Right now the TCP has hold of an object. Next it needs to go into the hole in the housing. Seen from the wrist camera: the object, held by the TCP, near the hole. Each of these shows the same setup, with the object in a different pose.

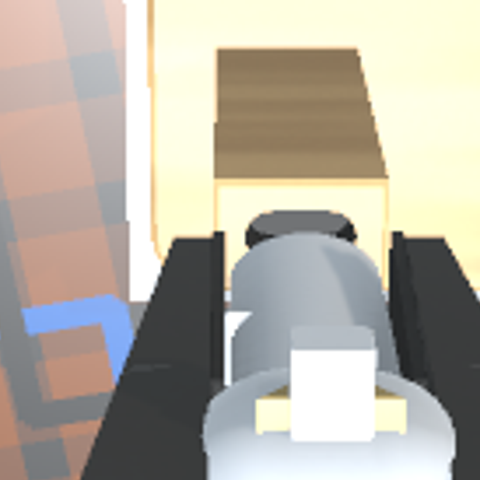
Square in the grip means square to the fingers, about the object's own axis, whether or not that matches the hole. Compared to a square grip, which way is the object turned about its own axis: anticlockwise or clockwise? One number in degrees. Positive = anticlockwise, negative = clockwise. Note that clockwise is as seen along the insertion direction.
0
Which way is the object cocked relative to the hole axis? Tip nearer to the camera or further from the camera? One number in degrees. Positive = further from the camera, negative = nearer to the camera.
0
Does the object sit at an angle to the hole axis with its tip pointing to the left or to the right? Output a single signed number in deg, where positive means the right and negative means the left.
0

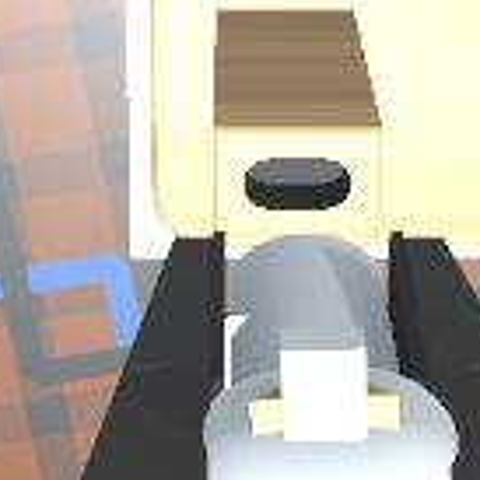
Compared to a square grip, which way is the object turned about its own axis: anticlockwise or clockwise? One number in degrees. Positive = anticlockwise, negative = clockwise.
3
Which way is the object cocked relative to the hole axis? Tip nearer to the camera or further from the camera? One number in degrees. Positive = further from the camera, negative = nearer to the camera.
0
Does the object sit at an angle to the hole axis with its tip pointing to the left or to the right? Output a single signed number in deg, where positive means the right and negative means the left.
0

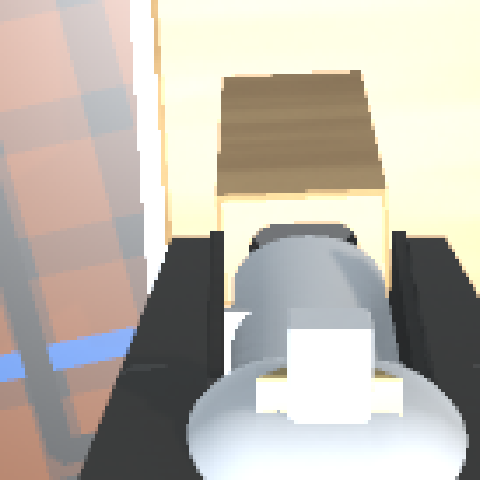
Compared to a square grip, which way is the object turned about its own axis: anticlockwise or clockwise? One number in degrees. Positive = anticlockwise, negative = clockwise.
0
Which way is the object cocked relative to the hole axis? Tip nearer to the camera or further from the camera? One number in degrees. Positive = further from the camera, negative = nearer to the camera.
0
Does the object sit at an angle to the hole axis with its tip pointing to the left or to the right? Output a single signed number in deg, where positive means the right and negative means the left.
0

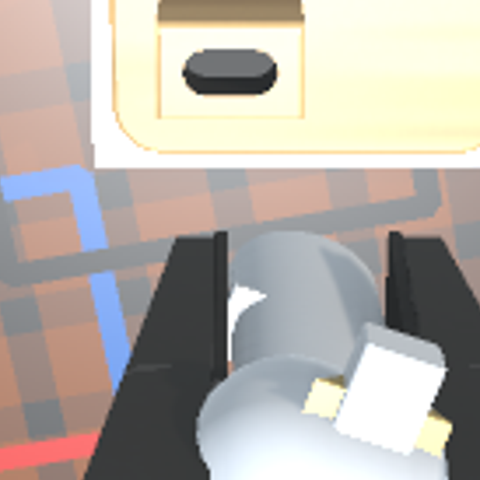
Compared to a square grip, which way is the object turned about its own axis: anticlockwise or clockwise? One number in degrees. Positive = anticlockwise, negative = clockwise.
-20
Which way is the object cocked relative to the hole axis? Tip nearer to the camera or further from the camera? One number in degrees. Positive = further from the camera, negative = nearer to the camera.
0
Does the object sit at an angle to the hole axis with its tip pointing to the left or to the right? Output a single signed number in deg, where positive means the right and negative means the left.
0

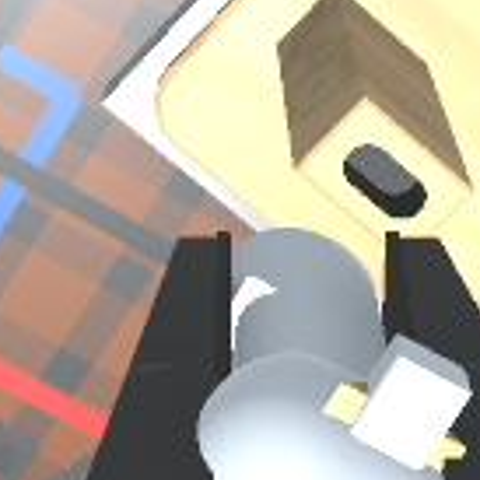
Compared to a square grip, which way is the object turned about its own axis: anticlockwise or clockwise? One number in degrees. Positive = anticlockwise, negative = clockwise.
-30
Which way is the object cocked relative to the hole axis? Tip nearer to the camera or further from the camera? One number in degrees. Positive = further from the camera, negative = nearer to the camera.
2
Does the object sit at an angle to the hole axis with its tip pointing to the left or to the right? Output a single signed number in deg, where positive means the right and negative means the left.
1

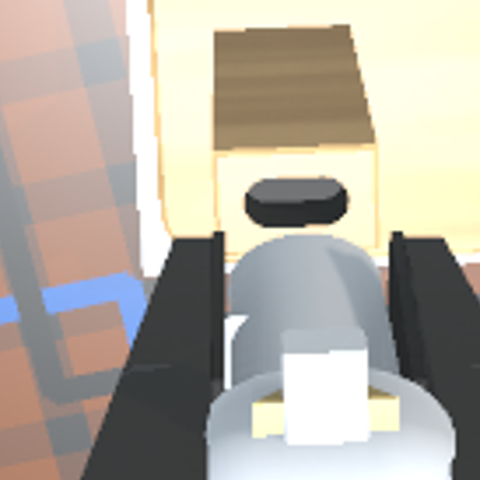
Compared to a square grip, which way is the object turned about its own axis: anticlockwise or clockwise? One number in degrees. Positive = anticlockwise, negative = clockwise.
2
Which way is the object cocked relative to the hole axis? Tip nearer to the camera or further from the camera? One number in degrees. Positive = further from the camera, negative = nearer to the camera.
0
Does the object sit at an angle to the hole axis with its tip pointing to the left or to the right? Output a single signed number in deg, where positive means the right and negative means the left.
0

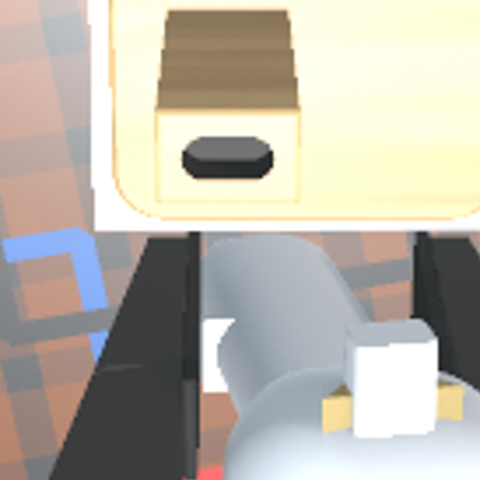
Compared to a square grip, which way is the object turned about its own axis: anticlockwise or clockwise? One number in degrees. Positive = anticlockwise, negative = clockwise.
0
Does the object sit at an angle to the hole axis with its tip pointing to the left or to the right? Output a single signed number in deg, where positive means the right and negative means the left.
-11

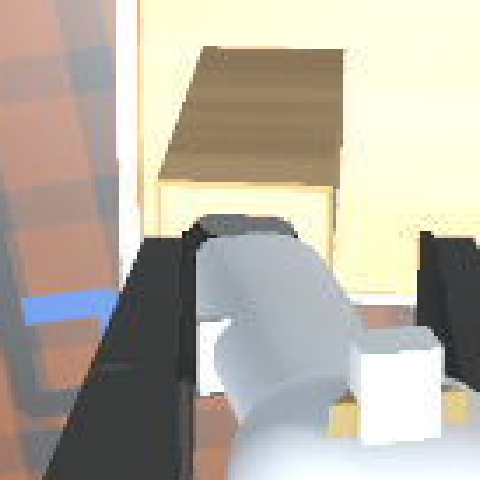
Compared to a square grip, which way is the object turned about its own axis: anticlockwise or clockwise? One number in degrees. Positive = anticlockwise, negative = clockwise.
0
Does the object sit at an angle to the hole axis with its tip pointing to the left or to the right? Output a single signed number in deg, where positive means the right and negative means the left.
-18
